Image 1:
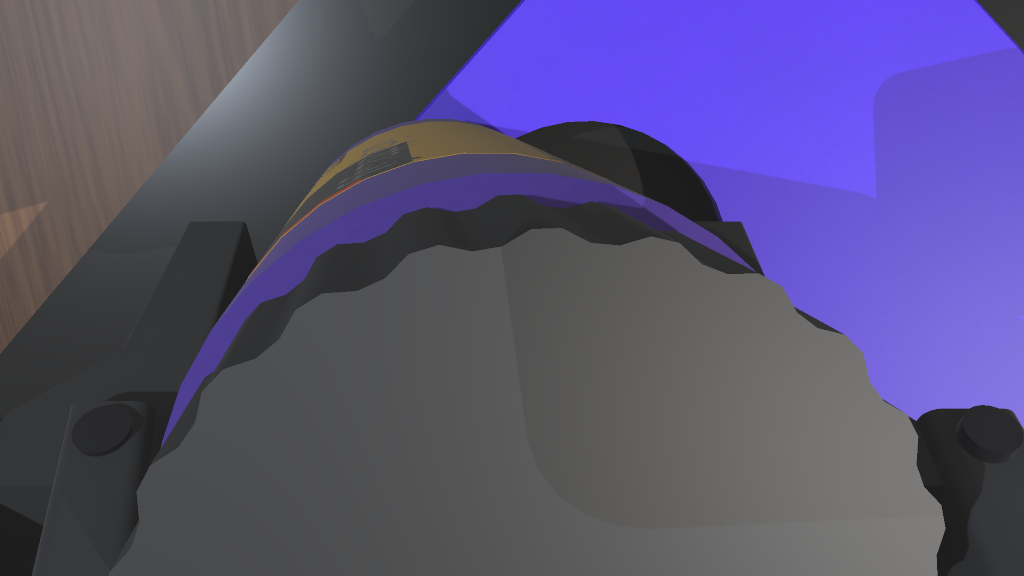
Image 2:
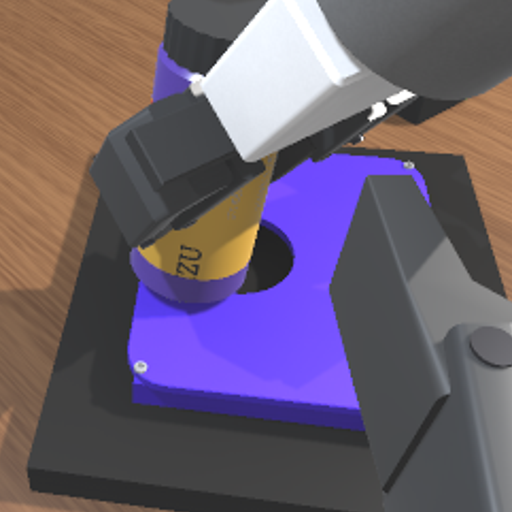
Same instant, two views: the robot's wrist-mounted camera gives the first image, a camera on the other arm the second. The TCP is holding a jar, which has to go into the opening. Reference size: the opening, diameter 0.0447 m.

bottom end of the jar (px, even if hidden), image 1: [438, 261]
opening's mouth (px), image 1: [583, 269]
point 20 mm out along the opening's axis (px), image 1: [594, 299]
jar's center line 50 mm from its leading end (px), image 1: [466, 360]
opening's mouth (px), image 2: [235, 250]
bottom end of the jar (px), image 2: [187, 266]
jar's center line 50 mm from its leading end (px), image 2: [210, 150]
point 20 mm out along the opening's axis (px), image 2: [239, 210]
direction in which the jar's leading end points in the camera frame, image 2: [-0.09, 0.78, 0.62]
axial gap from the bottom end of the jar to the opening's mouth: 3 mm
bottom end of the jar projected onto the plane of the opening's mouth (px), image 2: [187, 271]
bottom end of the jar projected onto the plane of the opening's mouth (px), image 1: [440, 258]
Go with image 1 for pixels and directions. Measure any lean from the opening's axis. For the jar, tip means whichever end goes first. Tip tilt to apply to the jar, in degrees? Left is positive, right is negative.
-8°
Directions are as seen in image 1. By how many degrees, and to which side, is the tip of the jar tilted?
8° to the left
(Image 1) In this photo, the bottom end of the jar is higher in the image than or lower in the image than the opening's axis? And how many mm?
higher, 2 mm
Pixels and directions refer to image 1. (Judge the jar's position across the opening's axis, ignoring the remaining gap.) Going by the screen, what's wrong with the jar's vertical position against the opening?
It's high
